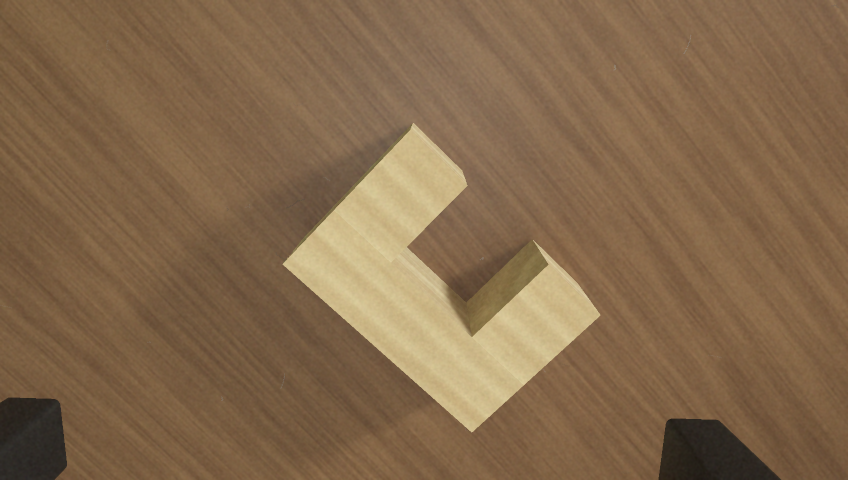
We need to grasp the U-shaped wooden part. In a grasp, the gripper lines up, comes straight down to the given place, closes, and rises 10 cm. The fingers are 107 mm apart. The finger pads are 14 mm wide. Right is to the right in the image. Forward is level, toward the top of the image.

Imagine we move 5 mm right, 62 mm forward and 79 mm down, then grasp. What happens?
The fingers miss it, and close on air.
